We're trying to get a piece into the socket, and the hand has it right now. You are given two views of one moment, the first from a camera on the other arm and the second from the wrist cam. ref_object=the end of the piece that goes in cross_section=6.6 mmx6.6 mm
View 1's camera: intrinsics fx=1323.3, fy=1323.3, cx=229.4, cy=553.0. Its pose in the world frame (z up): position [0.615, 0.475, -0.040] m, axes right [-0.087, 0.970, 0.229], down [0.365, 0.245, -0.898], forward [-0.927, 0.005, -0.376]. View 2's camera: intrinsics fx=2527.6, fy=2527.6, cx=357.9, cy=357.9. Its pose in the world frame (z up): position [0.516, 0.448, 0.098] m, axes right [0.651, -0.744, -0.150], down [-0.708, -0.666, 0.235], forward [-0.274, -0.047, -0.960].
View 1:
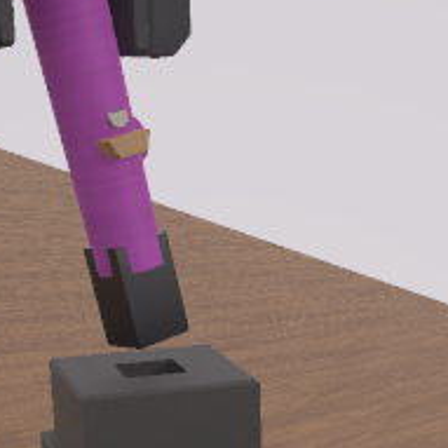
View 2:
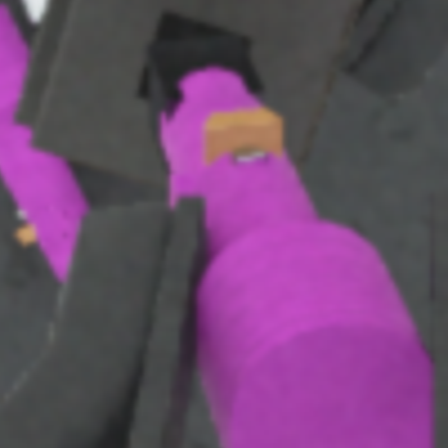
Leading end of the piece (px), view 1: [148, 338]
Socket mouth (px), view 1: [150, 368]
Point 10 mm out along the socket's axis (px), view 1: [145, 276]
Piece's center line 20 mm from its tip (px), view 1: [102, 152]
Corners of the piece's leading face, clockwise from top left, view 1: [108, 346], [156, 327], [189, 330], [140, 350]
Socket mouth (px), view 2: [194, 67]
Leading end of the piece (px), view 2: [194, 80]
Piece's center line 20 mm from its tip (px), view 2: [242, 200]
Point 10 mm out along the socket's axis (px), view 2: [192, 110]
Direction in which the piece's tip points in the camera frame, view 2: [-0.21, -0.47, 0.86]
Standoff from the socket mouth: 3.3 mm
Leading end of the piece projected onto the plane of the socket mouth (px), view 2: [194, 67]
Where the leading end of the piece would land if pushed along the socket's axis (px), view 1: [150, 368]
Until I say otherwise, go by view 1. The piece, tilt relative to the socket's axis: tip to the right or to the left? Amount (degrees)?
Right, 11 degrees
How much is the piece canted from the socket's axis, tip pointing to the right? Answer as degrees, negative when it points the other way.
+11
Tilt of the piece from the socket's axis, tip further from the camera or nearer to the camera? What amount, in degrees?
0 degrees
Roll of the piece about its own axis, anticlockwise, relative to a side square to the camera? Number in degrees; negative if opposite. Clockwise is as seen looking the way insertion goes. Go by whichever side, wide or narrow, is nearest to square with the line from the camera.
+31
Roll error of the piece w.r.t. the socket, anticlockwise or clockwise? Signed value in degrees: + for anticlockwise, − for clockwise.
+20
